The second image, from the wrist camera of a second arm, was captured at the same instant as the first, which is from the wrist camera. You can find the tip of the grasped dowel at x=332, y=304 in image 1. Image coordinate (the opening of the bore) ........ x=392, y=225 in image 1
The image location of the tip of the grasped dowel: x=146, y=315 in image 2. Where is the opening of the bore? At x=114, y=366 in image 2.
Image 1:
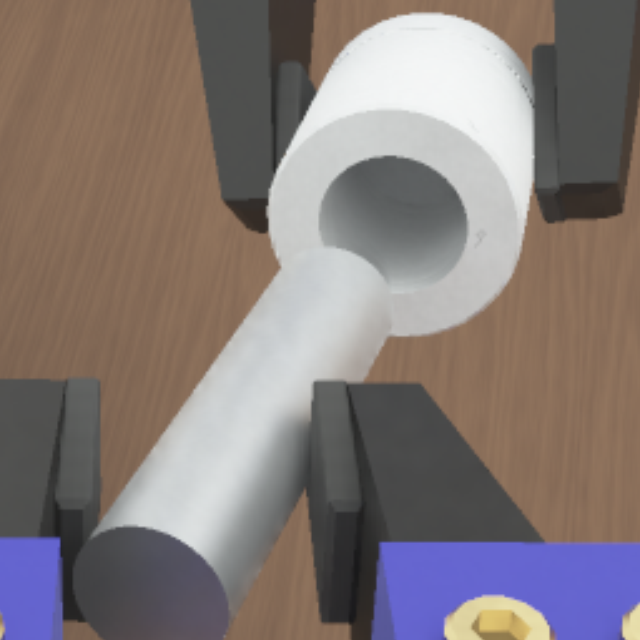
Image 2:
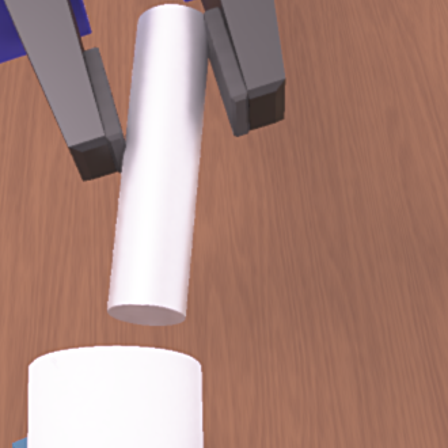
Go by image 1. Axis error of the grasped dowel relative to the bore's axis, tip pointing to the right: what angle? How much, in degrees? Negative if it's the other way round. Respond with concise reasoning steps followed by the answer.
Tip at x=332, y=304
30 mm back along its center line: x=214, y=494
If it were straight, that would be at x=259, y=499
The difference has a component of 44.1 px to the left
At about 14.78 px/mm, that's 44.1 / 14.78 = 3.0 mm
Its back end leans asin(3.0 / 30) = 6° that way, so its tip points to the right
Answer: +6

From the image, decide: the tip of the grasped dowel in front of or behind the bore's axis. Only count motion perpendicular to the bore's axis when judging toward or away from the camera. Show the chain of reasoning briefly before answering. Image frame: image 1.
Image 1: tip at x=332, y=304, bore at x=392, y=225
Image 2: tip at x=146, y=315, bore at x=114, y=366
Let g be the gap along the axis, d the offset away from image 1's camera, and s the offset to the right in image 1
s ≈ -2.5 mm
In image 1 it looks 7.7 mm out along the axis: 0.42 g + 0.91 d + 0.02 s = 7.7
In image 2 it looks 6.8 mm out along the axis: 0.98 g - 0.2 d - 0.08 s = 6.8
Solving: g = 7.7 mm, d = 4.9 mm
Answer: Behind

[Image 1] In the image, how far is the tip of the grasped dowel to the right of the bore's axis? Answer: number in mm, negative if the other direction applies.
-2.5

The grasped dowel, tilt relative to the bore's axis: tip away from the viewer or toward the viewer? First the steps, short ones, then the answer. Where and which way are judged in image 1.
If it were straight, the grasped dowel would be seen about 28° from end-on
It's seen about 30° from end-on
Its back end leans 30 - 28 = 2° away from the viewer, so its tip points toward the viewer
Answer: Toward
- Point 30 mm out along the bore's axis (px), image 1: x=334, y=397
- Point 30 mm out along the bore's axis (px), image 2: x=113, y=147
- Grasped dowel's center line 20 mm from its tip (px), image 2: x=160, y=174
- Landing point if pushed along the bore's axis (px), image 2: x=146, y=372
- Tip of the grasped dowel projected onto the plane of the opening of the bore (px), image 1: x=347, y=265

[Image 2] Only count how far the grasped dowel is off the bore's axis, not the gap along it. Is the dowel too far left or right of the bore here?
right
